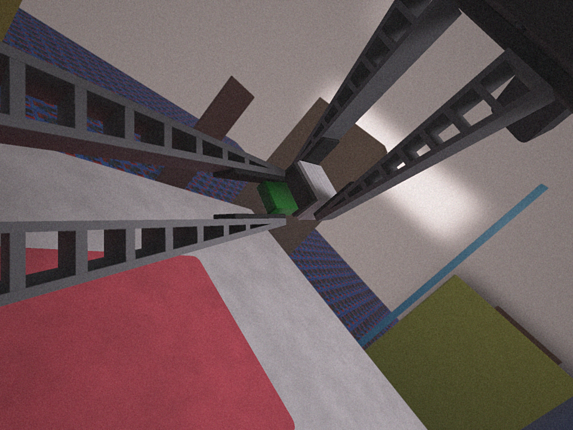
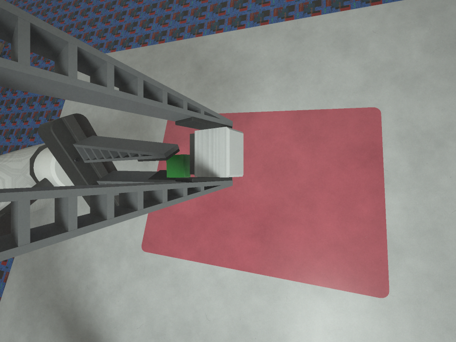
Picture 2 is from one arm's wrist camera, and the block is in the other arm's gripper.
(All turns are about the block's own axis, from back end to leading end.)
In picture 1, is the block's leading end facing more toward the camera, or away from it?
away

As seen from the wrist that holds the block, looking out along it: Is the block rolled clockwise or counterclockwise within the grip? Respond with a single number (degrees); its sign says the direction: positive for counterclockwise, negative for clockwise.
29

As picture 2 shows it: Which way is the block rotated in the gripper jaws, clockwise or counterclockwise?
clockwise

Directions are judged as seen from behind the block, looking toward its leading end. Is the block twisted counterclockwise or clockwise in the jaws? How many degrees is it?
counterclockwise, 29°

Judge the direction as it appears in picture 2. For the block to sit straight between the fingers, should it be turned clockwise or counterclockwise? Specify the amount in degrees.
counterclockwise, 29°
